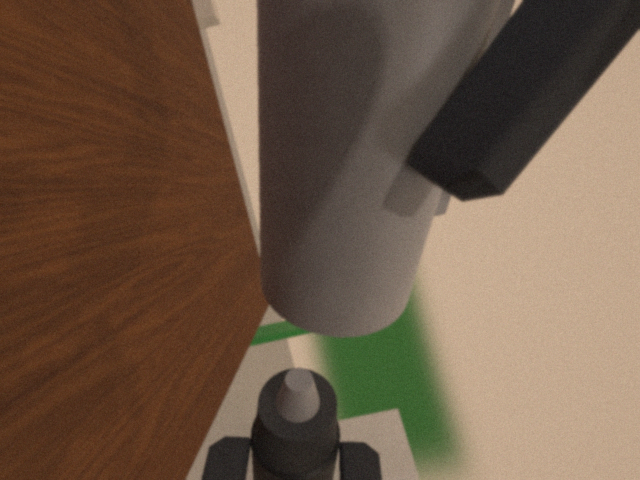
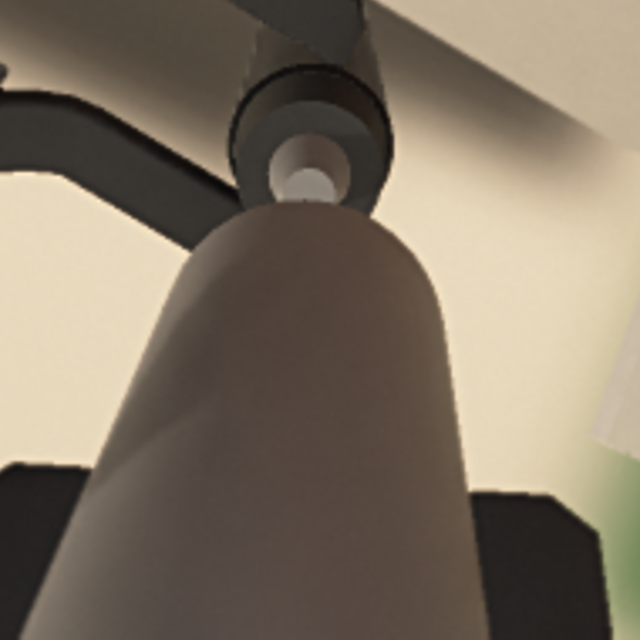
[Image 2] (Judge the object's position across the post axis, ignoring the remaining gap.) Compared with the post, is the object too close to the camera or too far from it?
Too far

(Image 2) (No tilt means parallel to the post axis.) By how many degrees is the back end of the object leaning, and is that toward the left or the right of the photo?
2°, toward the left.

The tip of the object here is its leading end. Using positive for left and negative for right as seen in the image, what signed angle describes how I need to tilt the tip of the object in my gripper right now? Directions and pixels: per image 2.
2°
